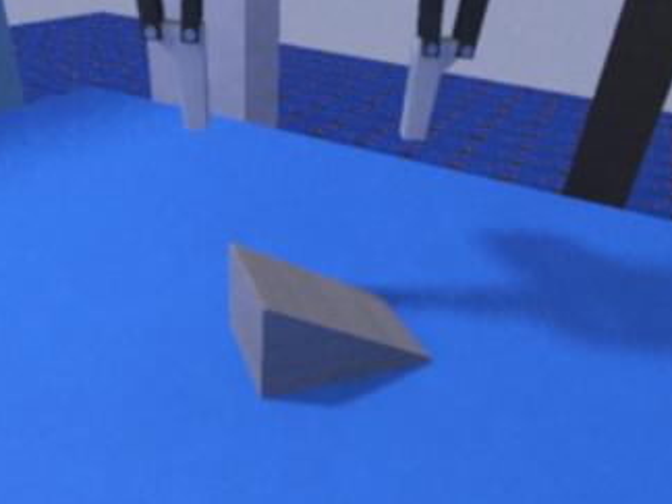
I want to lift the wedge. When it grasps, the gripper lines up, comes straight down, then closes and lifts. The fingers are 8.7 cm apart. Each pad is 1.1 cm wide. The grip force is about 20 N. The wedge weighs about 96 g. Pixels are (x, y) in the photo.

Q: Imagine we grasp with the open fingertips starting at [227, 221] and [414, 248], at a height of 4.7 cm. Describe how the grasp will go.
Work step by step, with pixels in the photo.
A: Way in: clear.
Between the pads: nothing. They close 1.4 cm short of it.
Answer: The fingers miss it, and close on air.
